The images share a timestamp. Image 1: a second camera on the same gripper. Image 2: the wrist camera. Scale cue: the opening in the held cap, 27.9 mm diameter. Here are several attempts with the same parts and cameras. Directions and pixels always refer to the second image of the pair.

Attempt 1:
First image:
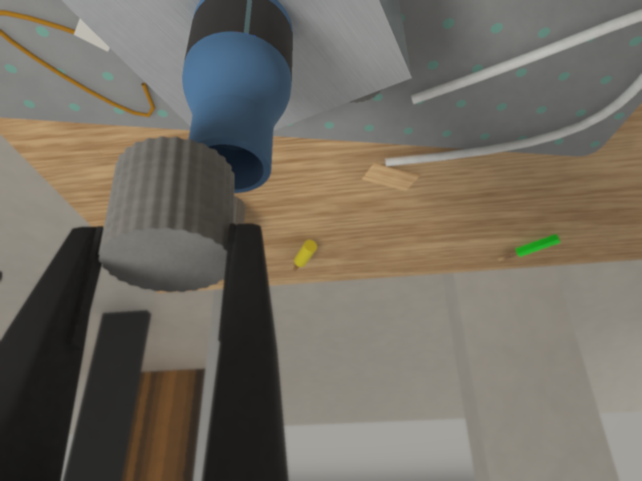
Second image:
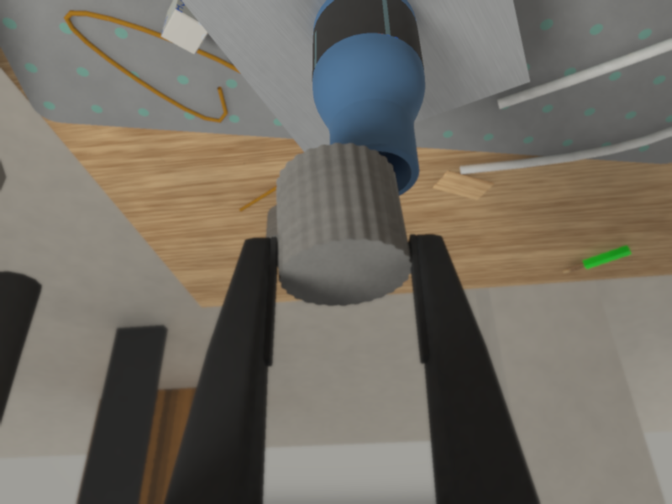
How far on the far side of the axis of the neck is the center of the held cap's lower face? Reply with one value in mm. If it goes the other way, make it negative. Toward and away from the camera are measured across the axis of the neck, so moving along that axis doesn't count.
-11.7
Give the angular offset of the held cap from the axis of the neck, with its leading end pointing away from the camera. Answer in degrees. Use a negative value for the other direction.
1
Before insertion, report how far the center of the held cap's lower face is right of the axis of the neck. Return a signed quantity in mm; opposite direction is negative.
-11.1
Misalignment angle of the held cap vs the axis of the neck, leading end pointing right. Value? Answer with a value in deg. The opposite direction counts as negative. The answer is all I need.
-4
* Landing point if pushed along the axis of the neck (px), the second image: (335,151)

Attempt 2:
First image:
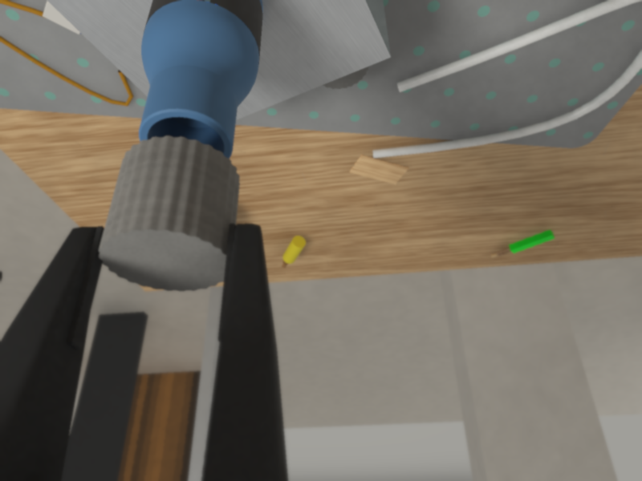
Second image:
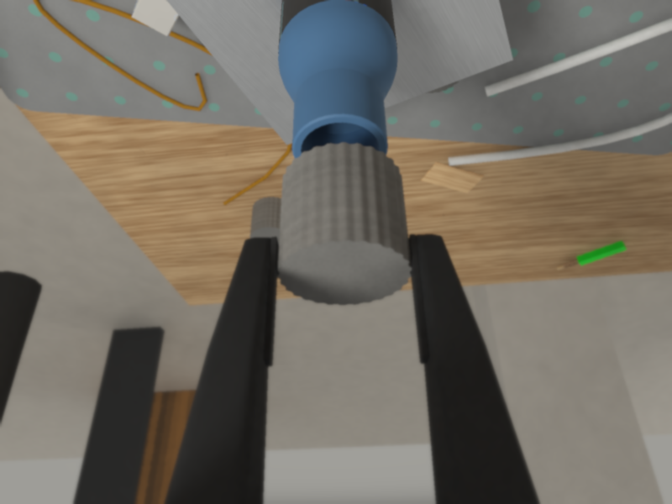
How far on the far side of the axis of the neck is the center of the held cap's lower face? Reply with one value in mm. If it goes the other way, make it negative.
0.3
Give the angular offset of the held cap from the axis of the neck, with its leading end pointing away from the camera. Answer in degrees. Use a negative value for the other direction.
0
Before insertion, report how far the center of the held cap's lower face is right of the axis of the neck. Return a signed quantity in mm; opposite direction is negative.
0.3
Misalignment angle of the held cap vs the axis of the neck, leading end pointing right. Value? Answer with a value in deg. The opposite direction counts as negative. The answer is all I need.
0
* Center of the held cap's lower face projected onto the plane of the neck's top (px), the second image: (341,152)

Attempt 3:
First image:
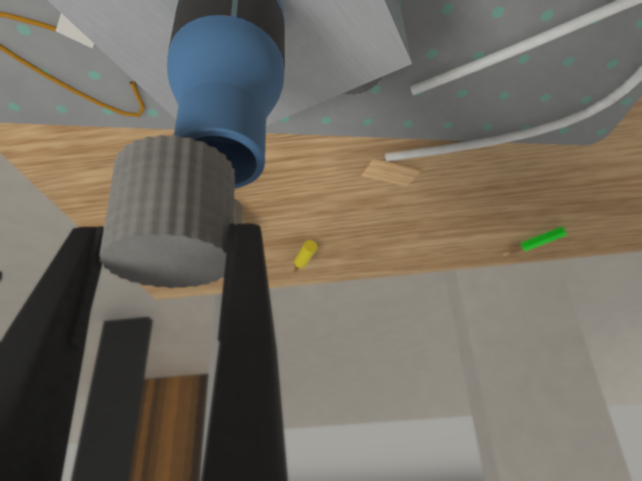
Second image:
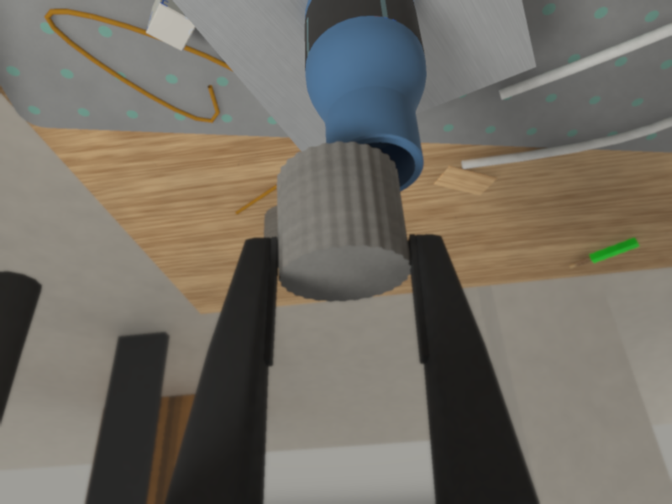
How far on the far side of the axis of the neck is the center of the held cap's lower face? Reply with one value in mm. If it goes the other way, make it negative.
-3.7
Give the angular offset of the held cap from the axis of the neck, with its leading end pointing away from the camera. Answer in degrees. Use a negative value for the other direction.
-4
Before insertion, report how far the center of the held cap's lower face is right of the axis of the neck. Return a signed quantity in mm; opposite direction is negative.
-10.6
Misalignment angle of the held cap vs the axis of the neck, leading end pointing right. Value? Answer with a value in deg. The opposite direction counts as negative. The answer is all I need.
-1
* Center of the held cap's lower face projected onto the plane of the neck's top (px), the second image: (336,164)
